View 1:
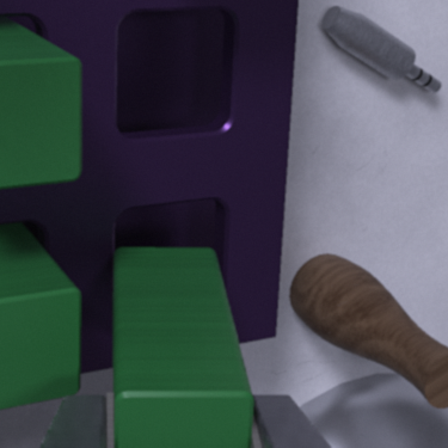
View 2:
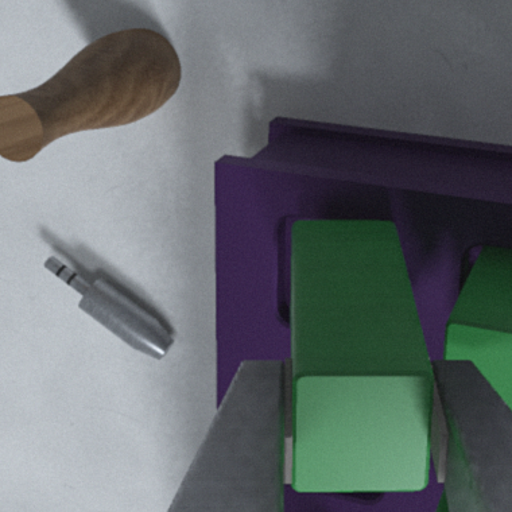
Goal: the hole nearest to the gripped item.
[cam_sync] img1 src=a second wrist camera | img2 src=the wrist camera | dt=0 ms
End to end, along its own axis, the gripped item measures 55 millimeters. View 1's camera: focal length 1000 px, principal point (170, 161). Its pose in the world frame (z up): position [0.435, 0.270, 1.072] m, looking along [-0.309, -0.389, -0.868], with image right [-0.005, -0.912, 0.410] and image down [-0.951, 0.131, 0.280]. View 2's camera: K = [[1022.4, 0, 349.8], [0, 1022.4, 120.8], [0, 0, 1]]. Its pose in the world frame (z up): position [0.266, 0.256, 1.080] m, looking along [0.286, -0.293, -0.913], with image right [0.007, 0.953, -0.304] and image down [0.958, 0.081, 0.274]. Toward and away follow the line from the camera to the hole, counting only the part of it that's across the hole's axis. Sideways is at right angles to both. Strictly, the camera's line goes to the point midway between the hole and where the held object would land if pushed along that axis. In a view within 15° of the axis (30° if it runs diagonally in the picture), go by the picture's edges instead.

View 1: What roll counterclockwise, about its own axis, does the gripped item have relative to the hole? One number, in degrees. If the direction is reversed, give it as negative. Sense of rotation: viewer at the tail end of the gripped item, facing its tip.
0
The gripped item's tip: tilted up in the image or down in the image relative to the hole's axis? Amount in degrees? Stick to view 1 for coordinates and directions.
15 deg up
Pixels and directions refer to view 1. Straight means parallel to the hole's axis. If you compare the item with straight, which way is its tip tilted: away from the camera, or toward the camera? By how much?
Away from the camera, 15 degrees
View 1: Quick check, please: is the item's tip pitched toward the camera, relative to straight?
No
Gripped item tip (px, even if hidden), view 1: (163, 293)
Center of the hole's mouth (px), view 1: (171, 261)
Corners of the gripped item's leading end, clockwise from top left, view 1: (116, 249), (212, 249), (208, 336), (115, 336)
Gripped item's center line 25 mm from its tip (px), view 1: (170, 354)
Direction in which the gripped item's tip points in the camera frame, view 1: [-0.06, -0.30, 0.95]
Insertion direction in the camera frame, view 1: [-0.41, -0.28, 0.87]
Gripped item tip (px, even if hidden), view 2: (342, 266)
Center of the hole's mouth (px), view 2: (332, 279)
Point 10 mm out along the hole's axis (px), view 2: (315, 301)
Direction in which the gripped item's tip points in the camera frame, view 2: [-0.06, -0.30, 0.95]
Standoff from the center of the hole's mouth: 0.004 m
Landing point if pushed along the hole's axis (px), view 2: (348, 259)
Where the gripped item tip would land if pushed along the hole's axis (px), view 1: (156, 286)
